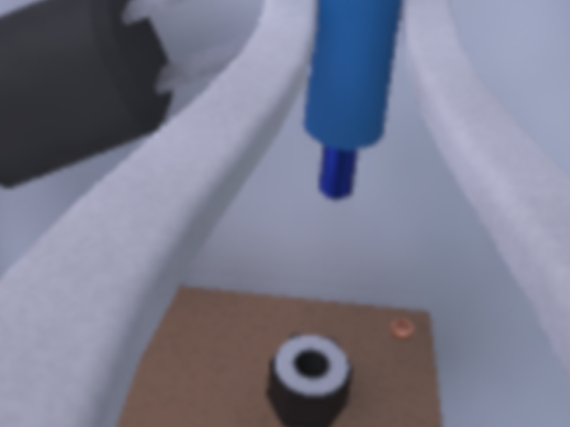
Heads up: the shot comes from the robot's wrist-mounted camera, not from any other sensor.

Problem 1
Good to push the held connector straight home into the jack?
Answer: Yes. It's lined up and straight, so guide it straight in.

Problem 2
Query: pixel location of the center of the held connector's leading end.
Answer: (335,192)

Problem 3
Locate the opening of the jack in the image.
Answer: (311,364)

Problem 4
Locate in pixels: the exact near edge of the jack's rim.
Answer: (309,379)

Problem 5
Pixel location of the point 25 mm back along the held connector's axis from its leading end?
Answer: (355,38)

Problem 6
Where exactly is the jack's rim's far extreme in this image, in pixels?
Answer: (313,349)

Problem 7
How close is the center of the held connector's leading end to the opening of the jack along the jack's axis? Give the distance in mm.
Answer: 30 mm

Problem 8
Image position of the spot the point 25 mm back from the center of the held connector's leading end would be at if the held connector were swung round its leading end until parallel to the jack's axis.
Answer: (356,38)

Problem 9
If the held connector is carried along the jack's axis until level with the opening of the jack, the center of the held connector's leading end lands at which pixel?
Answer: (311,365)
